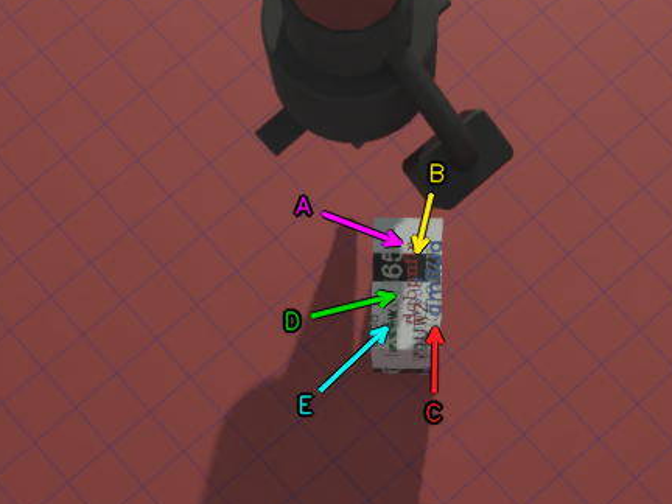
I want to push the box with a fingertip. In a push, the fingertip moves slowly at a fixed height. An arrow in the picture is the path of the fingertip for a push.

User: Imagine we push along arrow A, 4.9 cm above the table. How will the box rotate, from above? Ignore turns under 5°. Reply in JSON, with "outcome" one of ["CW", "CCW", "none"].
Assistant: {"outcome": "CW"}
